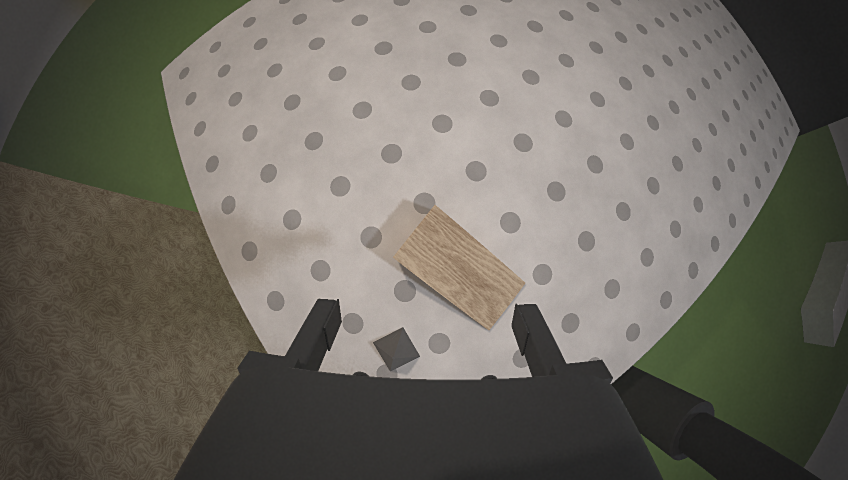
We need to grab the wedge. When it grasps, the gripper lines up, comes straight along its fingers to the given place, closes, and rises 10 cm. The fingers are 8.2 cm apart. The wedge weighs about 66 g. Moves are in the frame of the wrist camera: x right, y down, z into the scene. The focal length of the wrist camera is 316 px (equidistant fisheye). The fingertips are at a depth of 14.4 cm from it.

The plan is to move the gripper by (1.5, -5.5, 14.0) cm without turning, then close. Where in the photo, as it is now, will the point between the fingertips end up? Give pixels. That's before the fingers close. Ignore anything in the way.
(442, 217)

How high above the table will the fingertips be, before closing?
1.3 cm

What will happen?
It slips out as the fingers close.

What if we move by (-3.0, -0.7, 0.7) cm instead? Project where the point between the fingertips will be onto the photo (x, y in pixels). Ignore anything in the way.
(365, 296)

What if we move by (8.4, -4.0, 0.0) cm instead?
(593, 228)
